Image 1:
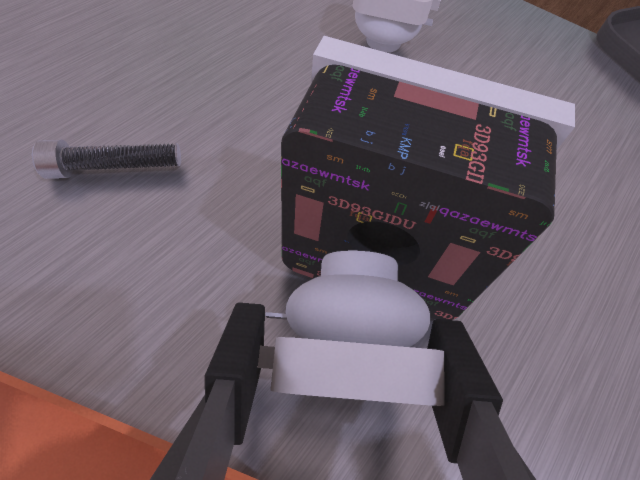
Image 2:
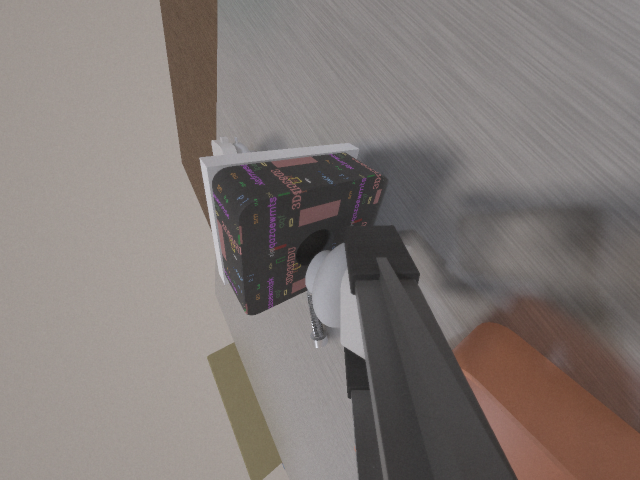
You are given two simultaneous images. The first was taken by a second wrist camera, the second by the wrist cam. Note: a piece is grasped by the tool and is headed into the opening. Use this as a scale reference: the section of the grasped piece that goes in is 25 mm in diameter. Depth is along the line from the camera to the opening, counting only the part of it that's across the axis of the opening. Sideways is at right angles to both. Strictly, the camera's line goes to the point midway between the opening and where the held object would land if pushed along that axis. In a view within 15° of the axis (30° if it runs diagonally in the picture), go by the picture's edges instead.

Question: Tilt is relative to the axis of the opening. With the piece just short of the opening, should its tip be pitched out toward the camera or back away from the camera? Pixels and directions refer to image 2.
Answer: Out toward the camera
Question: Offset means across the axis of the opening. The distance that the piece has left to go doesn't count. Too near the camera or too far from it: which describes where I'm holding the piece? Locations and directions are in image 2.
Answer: Too far from it.
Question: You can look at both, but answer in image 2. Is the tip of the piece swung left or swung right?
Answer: It's swung left.
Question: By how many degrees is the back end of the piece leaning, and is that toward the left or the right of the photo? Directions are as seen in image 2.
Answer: 21°, toward the right.
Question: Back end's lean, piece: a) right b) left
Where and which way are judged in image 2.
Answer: a
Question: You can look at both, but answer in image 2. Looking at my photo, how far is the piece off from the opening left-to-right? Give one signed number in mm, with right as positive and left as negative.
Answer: -6.8 mm
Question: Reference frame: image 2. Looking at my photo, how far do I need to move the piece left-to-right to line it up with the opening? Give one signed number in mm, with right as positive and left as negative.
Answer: +6.8 mm
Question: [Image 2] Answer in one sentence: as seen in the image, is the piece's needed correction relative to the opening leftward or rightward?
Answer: Its needed correction is rightward.
